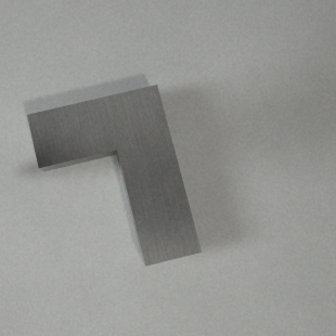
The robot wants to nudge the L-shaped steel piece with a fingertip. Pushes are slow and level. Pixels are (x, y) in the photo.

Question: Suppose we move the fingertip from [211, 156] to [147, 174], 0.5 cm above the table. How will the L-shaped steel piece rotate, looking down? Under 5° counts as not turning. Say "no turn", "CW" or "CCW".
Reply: CW
